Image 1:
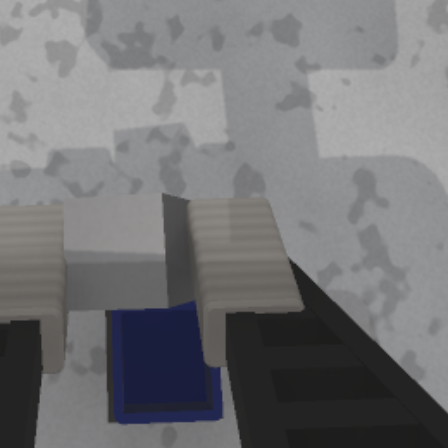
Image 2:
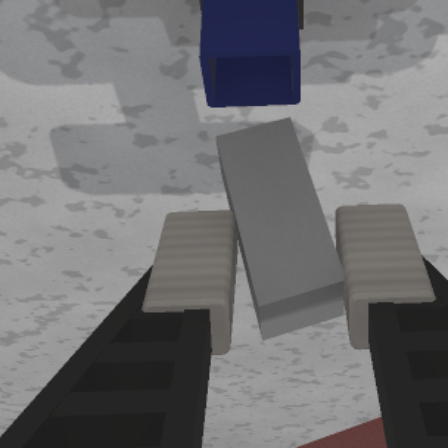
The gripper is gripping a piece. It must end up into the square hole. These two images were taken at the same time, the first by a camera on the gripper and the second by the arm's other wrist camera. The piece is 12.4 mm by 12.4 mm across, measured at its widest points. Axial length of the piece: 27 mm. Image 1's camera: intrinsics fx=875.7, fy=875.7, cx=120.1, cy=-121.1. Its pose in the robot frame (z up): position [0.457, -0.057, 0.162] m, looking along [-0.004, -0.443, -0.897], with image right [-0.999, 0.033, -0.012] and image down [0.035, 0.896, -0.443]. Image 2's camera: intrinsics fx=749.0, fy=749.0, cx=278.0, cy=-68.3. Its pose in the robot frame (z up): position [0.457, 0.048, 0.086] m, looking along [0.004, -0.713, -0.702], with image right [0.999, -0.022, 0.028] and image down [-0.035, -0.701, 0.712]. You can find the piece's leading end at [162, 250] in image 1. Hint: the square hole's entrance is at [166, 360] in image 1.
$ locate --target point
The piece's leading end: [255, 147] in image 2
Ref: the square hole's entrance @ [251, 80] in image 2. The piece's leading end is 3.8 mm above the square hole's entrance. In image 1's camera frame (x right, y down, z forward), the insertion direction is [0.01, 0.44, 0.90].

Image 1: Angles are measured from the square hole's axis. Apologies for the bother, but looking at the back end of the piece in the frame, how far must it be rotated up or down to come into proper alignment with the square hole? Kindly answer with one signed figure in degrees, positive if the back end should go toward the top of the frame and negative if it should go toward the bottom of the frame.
+3°
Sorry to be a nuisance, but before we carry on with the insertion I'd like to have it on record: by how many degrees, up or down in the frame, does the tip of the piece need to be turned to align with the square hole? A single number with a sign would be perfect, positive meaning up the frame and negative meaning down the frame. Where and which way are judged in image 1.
-3°
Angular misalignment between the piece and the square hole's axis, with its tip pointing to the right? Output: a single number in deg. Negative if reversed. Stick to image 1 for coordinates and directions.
14
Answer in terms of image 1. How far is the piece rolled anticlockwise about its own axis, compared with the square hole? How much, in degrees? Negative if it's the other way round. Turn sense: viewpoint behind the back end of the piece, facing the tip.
0
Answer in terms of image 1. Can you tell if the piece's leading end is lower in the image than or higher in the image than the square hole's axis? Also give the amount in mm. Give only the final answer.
higher, 14.1 mm
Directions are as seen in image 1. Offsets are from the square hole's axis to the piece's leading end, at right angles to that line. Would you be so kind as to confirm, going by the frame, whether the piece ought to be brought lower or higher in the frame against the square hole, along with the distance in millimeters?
Lower, 14.1 mm
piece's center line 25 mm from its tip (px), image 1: [118, 251]
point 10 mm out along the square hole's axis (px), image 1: [168, 363]
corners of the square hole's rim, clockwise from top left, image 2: [207, 58], [291, 55], [292, 100], [214, 103]
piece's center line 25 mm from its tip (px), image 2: [299, 297]
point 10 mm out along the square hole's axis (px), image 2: [252, 138]
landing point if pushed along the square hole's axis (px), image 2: [255, 126]
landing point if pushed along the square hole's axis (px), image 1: [161, 252]
